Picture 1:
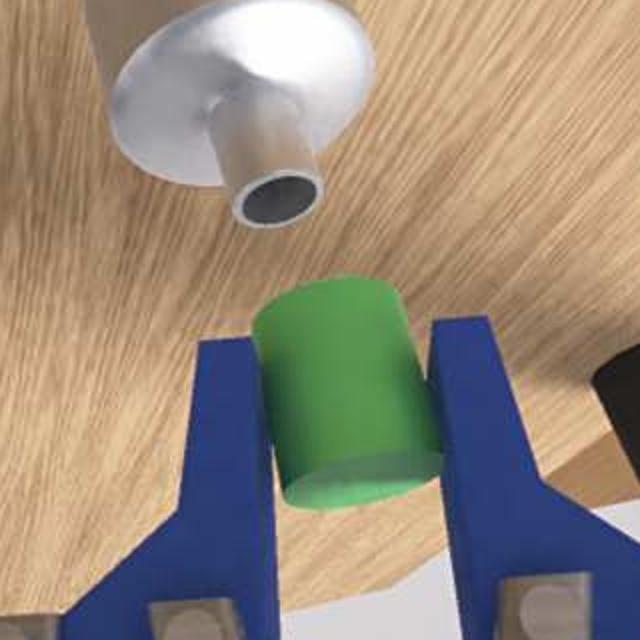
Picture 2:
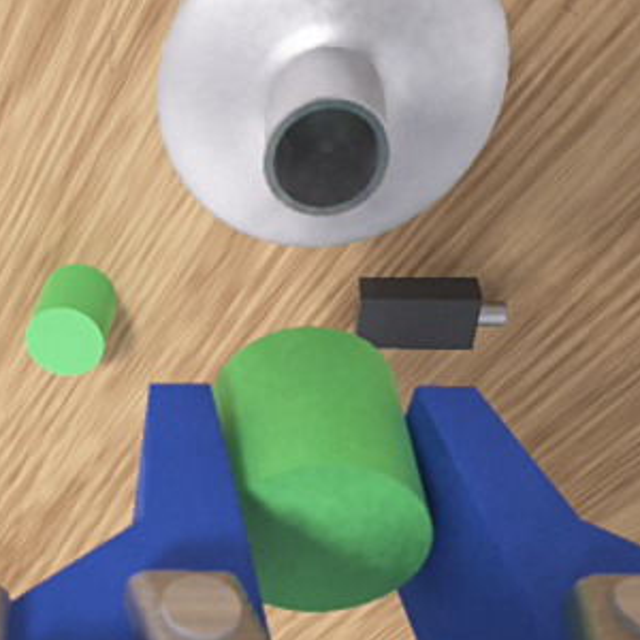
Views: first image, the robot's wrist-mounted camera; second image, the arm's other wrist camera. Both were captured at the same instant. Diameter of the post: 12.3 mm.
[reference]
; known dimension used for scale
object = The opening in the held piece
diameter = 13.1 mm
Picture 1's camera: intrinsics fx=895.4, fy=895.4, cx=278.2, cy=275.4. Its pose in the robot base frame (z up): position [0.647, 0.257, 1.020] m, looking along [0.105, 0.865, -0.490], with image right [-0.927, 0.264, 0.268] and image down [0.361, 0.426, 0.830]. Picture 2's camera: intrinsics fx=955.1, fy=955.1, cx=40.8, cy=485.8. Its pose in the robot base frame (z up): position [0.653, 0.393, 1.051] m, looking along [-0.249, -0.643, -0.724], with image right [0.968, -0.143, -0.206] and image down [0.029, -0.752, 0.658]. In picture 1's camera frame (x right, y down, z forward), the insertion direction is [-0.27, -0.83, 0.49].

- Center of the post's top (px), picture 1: (279, 201)
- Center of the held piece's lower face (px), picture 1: (325, 315)
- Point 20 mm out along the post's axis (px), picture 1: (325, 334)
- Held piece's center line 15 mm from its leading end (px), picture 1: (358, 451)
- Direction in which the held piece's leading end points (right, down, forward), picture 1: [-0.18, -0.85, 0.50]
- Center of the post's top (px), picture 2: (325, 159)
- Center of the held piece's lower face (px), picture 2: (301, 399)
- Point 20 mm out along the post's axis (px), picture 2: (328, 257)
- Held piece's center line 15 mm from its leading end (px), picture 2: (316, 516)
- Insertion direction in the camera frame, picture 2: [0.21, -0.66, 0.72]
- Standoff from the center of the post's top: 24 mm
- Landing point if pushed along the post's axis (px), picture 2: (303, 269)
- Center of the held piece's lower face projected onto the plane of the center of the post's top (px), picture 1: (266, 144)
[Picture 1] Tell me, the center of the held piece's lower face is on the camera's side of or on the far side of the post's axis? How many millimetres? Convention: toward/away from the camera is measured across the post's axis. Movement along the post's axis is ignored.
Camera's side, 12 mm
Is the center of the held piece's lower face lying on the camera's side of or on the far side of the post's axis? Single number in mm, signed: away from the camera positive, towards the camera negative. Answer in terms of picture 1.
-12
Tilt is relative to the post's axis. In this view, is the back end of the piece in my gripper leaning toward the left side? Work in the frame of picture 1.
Yes
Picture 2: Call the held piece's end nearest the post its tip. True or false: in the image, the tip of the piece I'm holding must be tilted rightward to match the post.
True
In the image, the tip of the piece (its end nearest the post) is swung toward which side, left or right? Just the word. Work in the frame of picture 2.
left
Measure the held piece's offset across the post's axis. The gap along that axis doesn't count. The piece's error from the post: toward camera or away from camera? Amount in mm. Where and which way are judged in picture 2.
Away from camera, 12 mm.
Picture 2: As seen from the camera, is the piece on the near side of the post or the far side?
far
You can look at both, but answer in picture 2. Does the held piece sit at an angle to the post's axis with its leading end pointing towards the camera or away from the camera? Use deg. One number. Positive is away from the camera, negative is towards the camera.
-1
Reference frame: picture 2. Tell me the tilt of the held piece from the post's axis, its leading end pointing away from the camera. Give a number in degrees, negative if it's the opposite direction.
-1
